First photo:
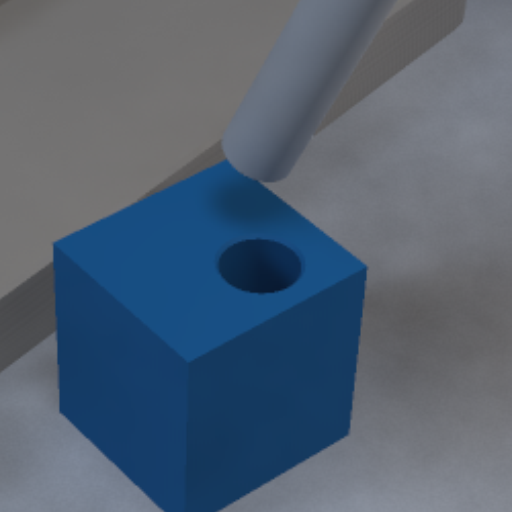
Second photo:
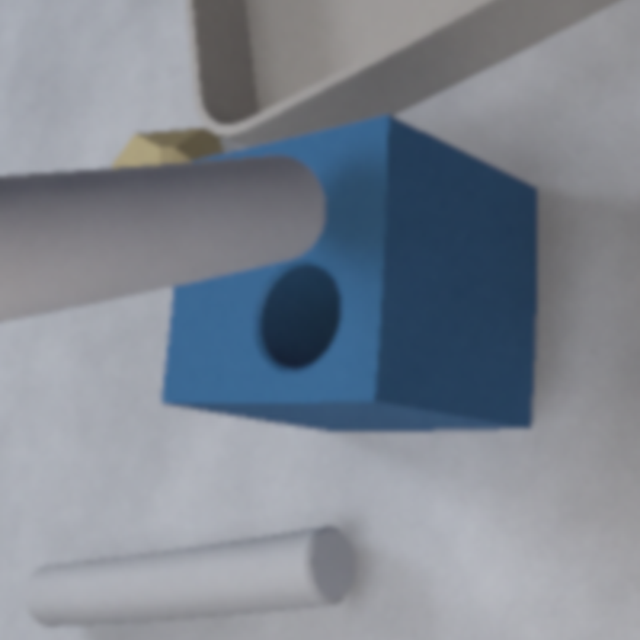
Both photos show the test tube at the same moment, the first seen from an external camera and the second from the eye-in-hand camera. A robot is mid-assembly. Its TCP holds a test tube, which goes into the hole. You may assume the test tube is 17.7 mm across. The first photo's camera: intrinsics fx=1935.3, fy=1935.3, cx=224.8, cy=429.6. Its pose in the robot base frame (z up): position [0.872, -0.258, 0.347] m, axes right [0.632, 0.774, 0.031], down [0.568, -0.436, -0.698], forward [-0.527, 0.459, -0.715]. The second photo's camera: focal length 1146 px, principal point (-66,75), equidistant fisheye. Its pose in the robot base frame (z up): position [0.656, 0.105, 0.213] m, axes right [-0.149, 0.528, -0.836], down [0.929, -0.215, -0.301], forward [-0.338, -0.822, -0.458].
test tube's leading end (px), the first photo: (255,155)
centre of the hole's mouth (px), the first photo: (260,263)
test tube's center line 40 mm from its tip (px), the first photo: (327,34)
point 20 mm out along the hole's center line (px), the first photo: (263,194)
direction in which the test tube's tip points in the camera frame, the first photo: [-0.38, 0.54, 0.75]
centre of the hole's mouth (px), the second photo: (296,315)
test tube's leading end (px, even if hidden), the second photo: (281,207)
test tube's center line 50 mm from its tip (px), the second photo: (97,235)
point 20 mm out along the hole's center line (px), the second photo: (221,295)
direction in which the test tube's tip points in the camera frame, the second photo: [0.73, 0.02, 0.69]
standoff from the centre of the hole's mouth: 17.3 mm
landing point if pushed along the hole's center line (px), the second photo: (344,229)
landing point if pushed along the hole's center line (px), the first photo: (252,213)
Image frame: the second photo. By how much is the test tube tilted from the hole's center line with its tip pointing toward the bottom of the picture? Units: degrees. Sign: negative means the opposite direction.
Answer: -14.6
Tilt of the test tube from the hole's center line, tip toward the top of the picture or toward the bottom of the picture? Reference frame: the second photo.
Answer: up
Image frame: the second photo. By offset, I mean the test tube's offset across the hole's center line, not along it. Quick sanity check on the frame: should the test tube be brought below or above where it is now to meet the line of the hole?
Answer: Below
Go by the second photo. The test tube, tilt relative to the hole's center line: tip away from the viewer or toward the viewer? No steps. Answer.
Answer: away
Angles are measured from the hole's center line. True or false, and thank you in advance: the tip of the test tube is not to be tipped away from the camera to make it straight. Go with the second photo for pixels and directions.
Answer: True
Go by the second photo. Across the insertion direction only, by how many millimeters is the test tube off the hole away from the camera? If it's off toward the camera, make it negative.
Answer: -4.9 mm
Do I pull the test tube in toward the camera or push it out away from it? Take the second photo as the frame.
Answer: Push it out away from the camera, 4.9 mm.
